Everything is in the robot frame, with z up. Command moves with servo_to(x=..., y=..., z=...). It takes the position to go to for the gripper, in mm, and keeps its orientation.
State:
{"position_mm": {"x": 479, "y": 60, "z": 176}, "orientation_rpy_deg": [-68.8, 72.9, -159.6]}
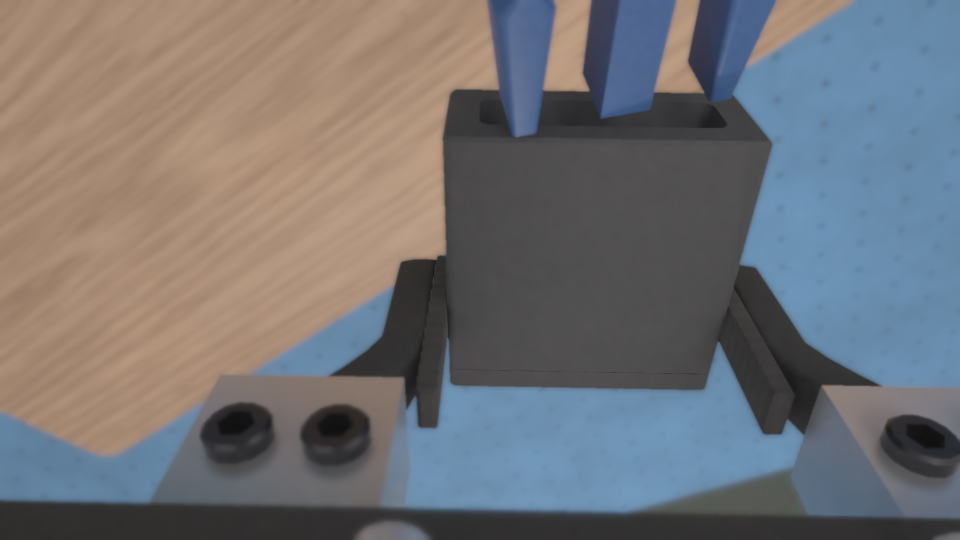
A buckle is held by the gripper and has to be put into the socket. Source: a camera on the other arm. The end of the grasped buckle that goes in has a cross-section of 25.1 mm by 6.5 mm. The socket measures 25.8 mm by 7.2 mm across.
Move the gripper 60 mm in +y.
servo_to(x=479, y=120, z=176)
